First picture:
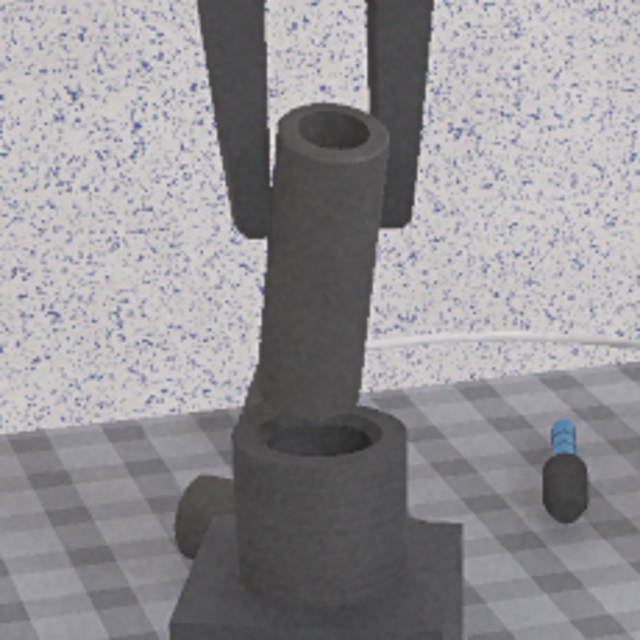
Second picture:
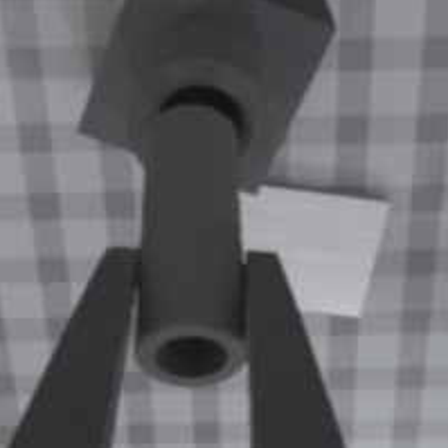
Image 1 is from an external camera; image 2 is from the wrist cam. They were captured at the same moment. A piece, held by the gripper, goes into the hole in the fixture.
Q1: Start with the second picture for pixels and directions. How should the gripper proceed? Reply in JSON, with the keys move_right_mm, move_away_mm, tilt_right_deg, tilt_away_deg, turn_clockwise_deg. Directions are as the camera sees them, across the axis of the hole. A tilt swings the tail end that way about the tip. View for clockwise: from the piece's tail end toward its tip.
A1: {"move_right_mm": 1.8, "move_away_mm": 1.3, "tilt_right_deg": -3, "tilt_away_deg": -17, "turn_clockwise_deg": 0}
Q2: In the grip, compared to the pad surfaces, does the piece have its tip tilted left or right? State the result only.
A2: left
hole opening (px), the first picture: (319, 433)
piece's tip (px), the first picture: (308, 388)
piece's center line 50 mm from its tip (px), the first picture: (330, 165)
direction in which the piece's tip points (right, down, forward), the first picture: [-0.15, 0.75, 0.65]
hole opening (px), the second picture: (199, 128)
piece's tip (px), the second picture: (191, 139)
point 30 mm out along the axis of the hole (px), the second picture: (196, 190)
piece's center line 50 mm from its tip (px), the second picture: (191, 324)
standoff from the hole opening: 9.0 mm
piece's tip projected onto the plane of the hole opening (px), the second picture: (192, 123)
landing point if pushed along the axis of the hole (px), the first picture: (309, 431)
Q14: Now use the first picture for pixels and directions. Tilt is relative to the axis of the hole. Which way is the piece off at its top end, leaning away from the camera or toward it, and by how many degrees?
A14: Toward the camera, 16°
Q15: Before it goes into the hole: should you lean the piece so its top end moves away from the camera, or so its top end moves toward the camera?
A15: away
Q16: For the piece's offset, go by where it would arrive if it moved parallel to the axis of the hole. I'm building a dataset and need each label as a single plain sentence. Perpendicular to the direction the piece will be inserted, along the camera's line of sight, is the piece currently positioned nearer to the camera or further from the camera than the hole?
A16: It is positioned further from the camera.
